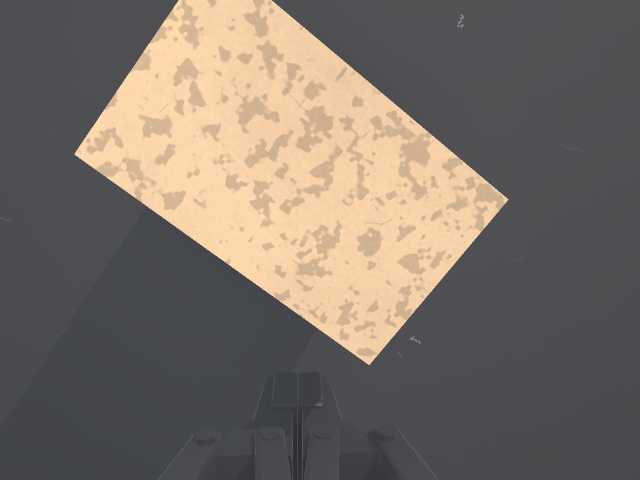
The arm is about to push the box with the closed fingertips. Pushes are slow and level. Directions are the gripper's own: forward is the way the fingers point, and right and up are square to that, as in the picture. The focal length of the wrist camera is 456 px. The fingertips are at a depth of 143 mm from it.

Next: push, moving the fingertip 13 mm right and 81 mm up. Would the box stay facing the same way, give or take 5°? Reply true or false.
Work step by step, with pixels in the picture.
The push goes from (297, 408) to (345, 143).
In the picture, it goes mostly up.
The center of mass is at (298, 168).
The push's line passes right of the center of mass.
Pushing up, right of the center of mass, turns it counterclockwise.
Answer: false
